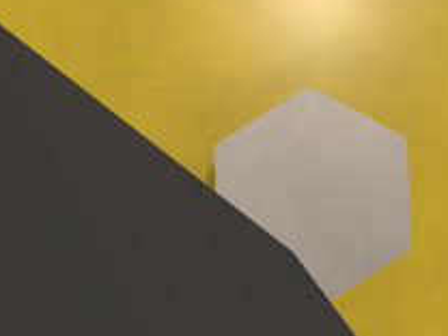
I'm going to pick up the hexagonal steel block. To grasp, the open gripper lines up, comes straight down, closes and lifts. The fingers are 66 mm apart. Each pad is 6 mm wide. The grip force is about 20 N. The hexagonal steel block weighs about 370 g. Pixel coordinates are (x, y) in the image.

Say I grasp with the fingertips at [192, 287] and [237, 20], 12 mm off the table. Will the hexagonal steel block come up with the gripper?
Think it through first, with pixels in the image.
Way in: clear.
The fingers overlap it by 18 mm from their tips.
They meet a corner or a slope.
That's too steep for friction to hold.
Answer: No
